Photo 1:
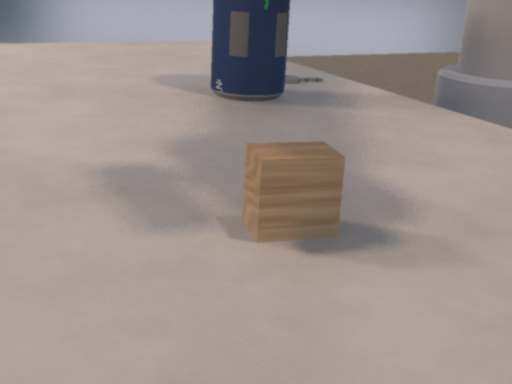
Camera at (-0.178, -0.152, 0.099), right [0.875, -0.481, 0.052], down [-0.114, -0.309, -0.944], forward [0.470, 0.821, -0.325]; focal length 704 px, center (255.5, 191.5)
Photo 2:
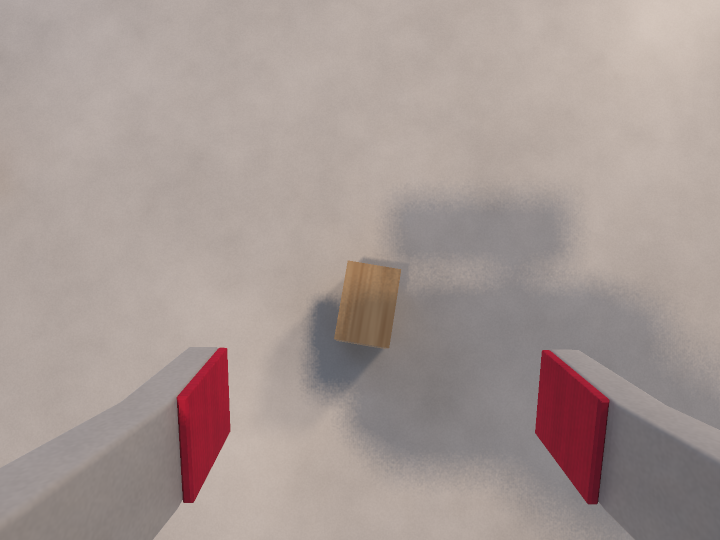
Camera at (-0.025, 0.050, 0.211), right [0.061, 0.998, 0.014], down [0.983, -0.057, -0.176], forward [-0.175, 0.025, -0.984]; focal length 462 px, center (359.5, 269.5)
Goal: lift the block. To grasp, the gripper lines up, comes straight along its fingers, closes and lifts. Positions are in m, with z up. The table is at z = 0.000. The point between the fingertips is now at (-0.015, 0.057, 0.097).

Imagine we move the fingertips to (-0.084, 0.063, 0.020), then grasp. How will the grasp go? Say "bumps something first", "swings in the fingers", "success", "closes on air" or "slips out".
closes on air

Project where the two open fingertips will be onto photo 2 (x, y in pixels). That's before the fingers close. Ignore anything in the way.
(290, 208) and (462, 210)

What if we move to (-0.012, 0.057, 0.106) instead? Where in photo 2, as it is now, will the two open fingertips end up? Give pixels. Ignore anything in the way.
(217, 410) and (557, 412)

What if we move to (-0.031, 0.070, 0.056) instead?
(302, 326) and (524, 328)

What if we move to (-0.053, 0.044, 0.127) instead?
(117, 198) and (508, 202)

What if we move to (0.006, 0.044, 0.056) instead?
(224, 450) and (457, 451)

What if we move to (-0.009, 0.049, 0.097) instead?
(198, 418) and (510, 420)

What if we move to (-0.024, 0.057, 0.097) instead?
(229, 351) and (532, 353)

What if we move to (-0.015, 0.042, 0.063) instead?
(211, 384) and (449, 385)
